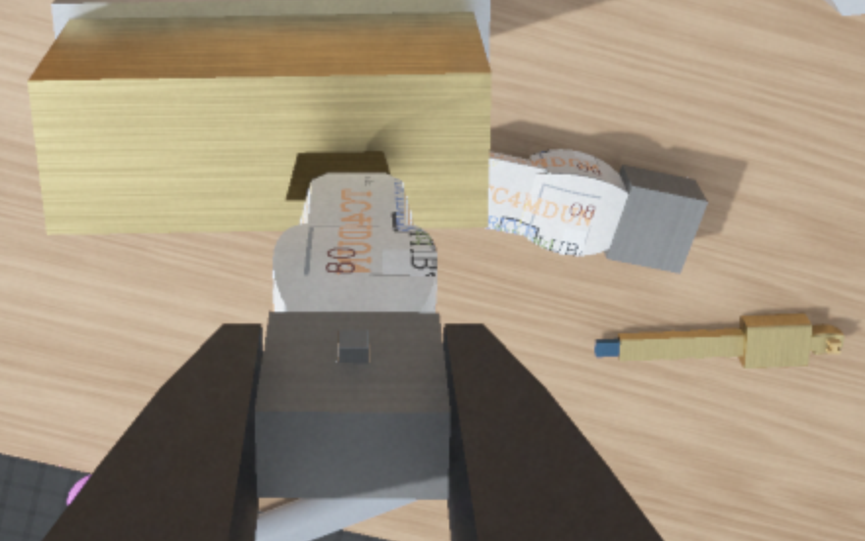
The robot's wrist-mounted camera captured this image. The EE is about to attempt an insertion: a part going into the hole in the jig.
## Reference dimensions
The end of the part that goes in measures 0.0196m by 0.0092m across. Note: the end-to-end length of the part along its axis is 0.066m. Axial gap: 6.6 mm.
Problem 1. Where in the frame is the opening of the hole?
(341, 176)
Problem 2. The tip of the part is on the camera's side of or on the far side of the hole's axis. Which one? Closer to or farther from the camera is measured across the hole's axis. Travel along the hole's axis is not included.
camera's side
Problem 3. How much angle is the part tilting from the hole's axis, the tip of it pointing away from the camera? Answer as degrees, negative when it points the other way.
+2
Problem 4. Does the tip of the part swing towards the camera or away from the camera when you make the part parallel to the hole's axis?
towards
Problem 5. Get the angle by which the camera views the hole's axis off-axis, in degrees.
28 degrees
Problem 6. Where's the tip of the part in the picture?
(357, 190)
